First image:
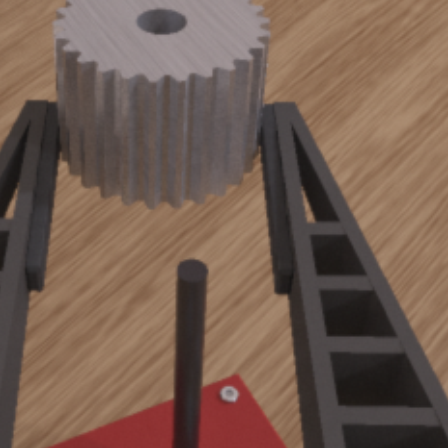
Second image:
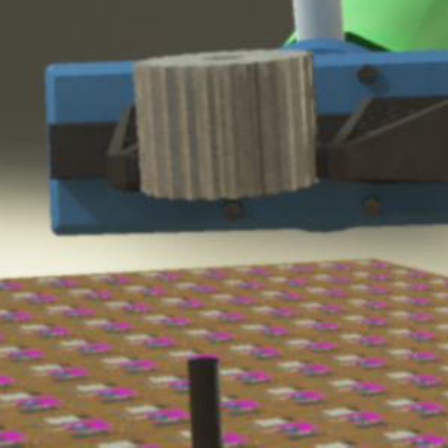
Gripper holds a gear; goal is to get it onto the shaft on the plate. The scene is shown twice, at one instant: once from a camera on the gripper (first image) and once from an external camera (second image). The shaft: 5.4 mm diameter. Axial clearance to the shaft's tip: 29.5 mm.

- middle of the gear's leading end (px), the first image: (159, 143)
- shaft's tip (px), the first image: (192, 270)
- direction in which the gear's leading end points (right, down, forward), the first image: [-0.01, 0.82, 0.57]
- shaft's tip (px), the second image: (203, 361)
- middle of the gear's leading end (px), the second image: (231, 183)
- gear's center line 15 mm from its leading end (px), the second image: (225, 94)
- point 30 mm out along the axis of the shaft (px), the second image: (194, 183)
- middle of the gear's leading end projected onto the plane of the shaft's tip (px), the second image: (240, 356)
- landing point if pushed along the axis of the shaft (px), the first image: (157, 280)

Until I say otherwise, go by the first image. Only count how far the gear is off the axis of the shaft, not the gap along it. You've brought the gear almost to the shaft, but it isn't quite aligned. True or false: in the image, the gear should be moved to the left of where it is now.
False

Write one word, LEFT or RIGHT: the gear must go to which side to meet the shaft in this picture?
RIGHT

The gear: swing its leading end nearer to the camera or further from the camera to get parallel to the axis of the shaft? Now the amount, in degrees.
1.0 degrees further

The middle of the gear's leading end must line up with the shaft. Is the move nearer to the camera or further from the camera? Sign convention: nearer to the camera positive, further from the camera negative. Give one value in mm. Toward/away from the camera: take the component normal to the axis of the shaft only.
-2.6
